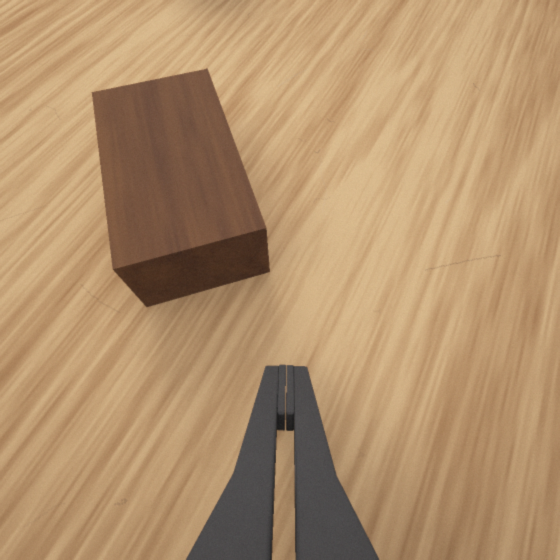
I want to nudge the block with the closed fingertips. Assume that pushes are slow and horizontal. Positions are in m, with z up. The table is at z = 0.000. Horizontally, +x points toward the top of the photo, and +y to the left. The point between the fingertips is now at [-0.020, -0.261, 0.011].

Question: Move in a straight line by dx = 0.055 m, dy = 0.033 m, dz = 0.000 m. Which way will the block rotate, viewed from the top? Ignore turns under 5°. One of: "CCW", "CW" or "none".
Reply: none
